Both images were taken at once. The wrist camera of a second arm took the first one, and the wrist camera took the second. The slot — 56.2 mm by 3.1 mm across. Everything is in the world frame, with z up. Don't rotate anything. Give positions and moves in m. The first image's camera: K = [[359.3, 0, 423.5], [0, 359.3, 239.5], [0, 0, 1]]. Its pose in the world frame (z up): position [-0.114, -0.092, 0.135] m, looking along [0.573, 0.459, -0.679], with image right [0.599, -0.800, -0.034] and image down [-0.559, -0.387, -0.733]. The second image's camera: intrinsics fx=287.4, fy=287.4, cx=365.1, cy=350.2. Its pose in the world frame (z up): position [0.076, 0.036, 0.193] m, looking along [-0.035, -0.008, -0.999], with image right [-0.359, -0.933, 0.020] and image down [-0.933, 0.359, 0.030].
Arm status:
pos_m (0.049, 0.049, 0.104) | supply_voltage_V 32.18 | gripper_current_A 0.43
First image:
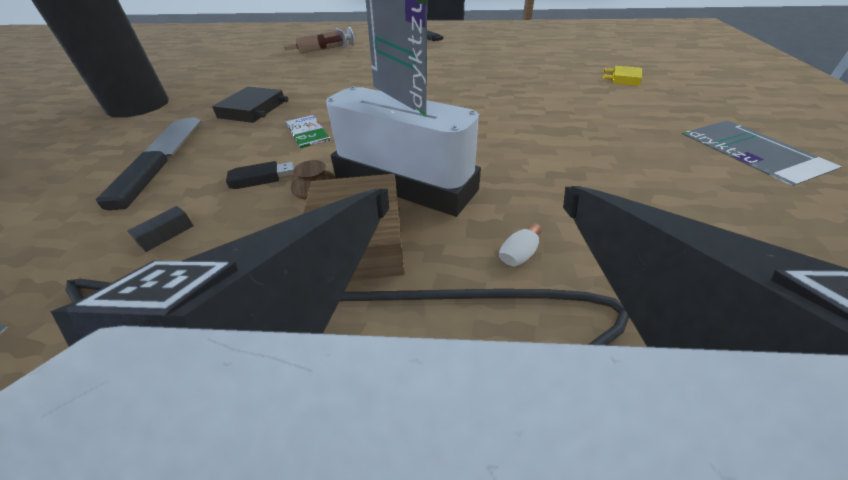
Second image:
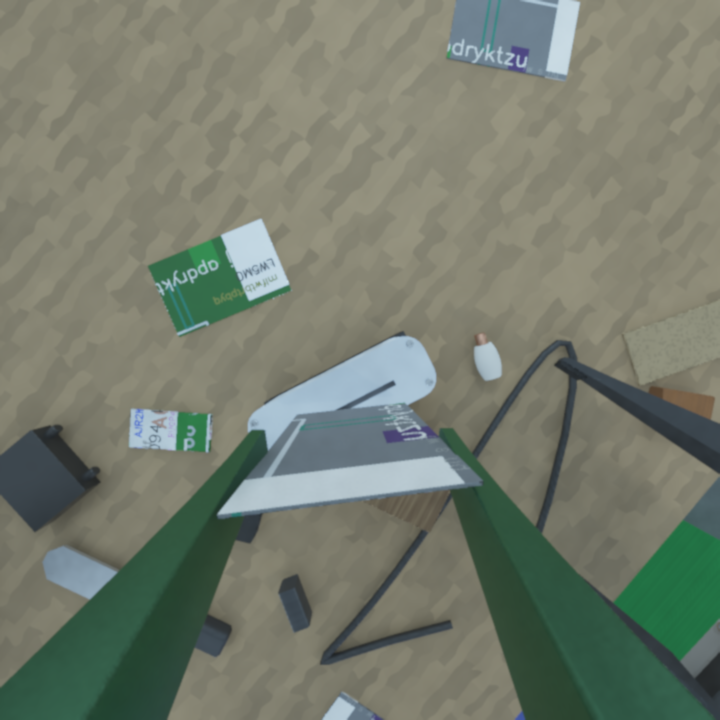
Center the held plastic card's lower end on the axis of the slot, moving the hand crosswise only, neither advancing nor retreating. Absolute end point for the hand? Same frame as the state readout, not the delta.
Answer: (0.050, 0.051, 0.104)
